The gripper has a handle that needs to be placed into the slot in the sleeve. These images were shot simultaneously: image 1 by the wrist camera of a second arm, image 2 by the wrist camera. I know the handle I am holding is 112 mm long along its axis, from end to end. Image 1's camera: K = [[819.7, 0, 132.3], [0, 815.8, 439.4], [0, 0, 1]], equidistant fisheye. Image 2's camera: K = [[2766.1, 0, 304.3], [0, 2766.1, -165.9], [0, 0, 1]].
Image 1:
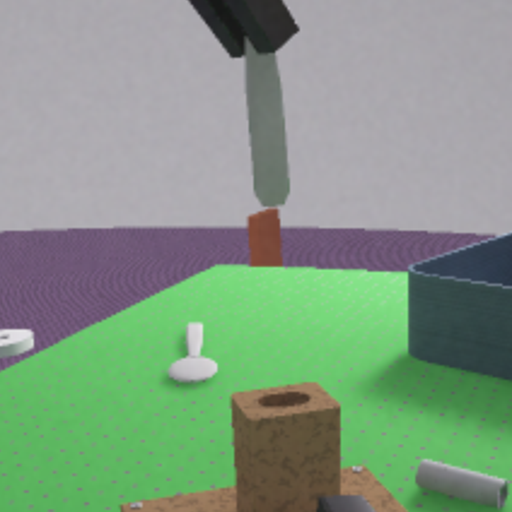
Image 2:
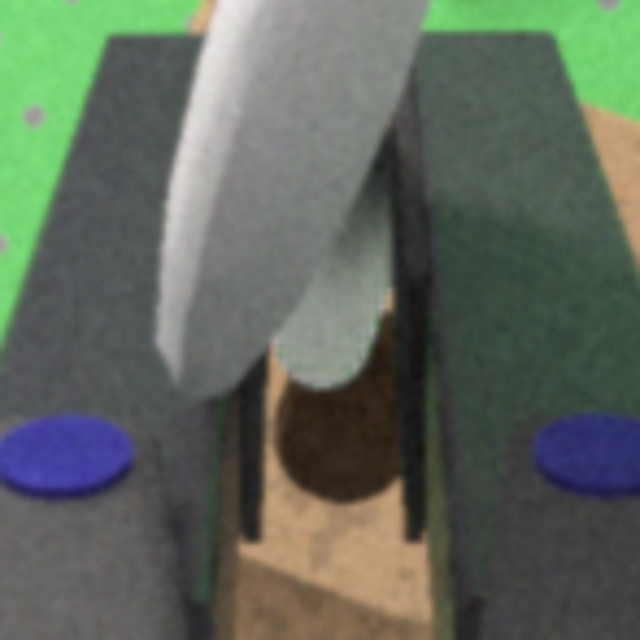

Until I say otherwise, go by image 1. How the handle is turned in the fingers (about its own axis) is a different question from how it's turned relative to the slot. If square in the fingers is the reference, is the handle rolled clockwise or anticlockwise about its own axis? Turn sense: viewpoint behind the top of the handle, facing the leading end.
clockwise

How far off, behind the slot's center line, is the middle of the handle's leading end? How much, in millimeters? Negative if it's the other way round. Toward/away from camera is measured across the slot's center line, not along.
2.0
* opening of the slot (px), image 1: (284, 399)
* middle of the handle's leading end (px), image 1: (273, 205)
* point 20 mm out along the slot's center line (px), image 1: (281, 341)
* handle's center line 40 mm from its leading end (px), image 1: (262, 76)
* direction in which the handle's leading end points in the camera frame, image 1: [0.11, 0.91, 0.39]
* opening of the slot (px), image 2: (353, 404)
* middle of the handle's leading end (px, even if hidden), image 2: (334, 309)
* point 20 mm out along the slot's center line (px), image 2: (355, 384)
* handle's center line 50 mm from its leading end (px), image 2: (333, 195)
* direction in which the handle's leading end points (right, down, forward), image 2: [0.01, 0.28, 0.96]
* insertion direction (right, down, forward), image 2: [0.01, 0.28, 0.96]
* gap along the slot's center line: 63.2 mm
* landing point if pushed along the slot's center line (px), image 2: (334, 391)
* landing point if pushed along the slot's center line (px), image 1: (283, 397)
